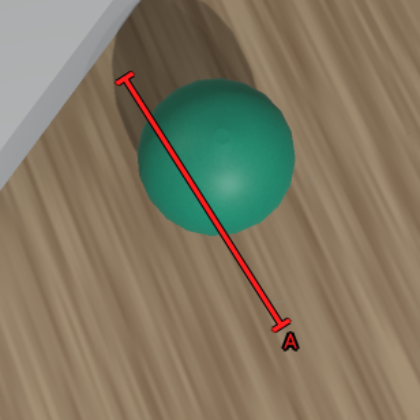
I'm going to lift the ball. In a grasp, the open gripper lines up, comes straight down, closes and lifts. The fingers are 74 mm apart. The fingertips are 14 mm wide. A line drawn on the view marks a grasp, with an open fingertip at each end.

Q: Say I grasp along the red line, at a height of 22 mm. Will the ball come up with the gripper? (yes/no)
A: yes
